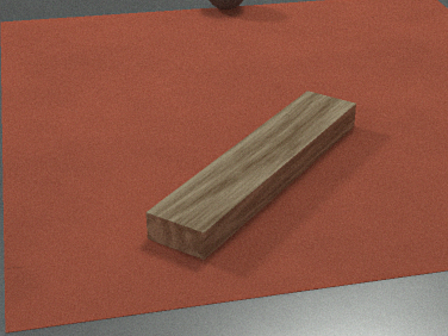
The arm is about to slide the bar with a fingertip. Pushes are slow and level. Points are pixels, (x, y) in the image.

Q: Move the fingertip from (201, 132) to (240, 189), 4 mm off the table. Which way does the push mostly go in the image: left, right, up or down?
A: down

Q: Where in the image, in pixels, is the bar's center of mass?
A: (262, 164)

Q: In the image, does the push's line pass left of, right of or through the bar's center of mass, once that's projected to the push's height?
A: Left of it

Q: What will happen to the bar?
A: It slides, and turns counterclockwise by about 15° (seen from above).
